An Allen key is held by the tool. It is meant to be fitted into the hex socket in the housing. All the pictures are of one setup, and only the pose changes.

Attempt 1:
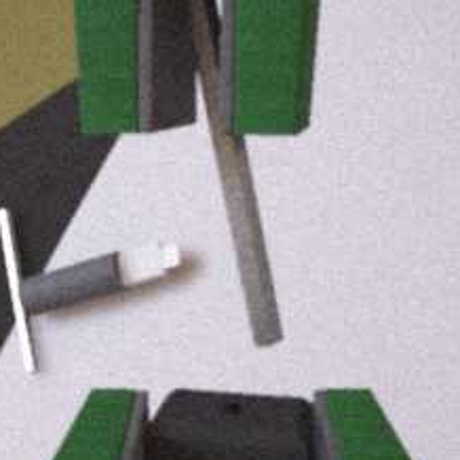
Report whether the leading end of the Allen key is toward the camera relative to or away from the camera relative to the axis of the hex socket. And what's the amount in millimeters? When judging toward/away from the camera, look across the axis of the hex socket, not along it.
0.3 mm toward
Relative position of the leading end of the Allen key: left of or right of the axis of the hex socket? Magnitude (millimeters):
3.9 mm right
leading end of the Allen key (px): [268, 342]
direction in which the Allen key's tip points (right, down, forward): [0.20, 0.97, 0.15]

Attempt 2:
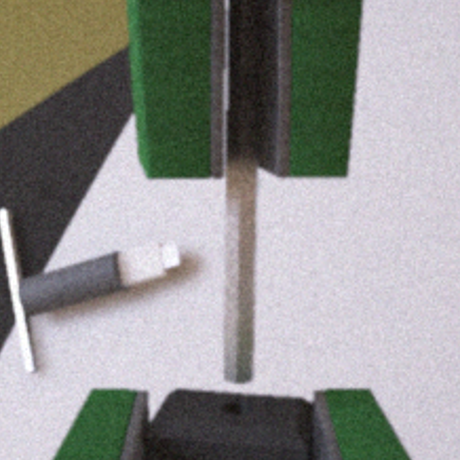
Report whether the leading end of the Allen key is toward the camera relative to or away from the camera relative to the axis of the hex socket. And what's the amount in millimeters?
0.0 mm
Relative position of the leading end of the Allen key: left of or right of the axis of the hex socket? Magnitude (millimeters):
0.1 mm right
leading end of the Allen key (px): [238, 379]
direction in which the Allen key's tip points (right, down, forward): [-0.01, 0.98, 0.19]

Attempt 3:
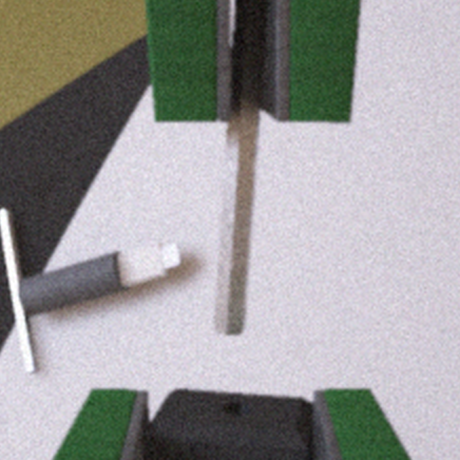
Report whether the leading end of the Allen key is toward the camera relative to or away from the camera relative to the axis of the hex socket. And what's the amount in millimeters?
0.6 mm away
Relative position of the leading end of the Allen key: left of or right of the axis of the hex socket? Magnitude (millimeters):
1.2 mm left
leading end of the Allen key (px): [229, 331]
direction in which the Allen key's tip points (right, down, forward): [-0.06, 0.98, 0.20]
